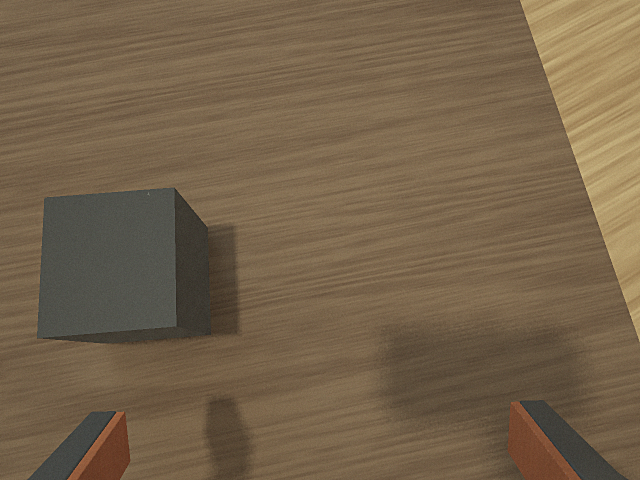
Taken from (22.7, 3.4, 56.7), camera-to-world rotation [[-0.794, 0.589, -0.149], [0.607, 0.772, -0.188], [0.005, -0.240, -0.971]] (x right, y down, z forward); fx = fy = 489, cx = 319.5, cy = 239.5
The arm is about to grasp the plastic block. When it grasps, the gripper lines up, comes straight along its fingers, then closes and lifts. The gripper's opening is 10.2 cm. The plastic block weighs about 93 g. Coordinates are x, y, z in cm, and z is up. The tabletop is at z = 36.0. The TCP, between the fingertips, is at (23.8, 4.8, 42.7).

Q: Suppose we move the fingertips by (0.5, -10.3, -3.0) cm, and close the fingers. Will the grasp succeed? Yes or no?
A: Yes
